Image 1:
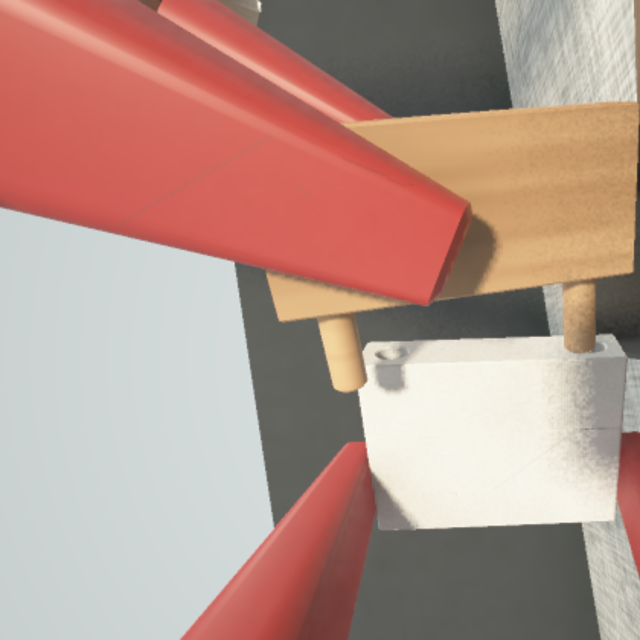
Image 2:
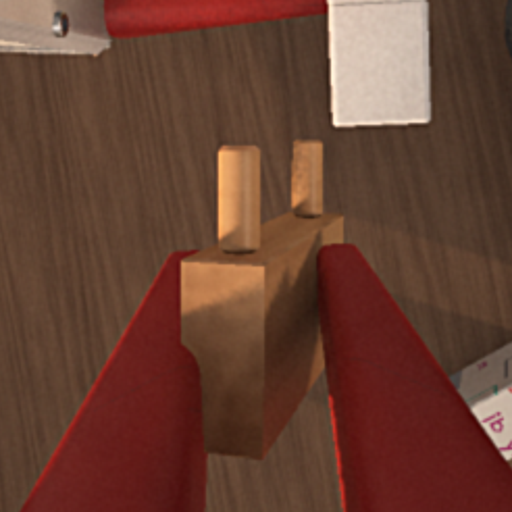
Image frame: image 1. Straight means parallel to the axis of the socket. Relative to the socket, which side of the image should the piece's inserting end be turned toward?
Left

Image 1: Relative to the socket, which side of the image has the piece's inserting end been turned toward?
Right

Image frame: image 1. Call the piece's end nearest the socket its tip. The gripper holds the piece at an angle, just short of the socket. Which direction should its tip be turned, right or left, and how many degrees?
Left, 3 degrees

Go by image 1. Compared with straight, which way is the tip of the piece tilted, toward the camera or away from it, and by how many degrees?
Away from the camera, 2°

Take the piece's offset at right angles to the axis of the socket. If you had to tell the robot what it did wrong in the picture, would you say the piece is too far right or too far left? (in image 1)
I'd say it's too far left.

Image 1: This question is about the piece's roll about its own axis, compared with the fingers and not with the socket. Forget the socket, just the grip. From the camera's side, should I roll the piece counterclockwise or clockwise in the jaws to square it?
clockwise

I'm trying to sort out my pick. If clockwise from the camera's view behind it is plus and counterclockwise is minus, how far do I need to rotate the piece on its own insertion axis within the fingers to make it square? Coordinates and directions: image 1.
17°

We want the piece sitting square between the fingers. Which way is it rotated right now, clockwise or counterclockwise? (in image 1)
Right now it's rotated counterclockwise, by 17°.

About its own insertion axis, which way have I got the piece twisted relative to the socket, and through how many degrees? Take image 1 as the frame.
Counterclockwise, through 11 degrees.

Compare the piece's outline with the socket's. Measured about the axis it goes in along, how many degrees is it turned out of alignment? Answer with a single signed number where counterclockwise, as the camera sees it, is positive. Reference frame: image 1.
+11 degrees

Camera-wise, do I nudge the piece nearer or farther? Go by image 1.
farther

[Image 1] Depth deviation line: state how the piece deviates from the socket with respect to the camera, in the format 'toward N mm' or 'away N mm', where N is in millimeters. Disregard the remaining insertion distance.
toward 15.2 mm
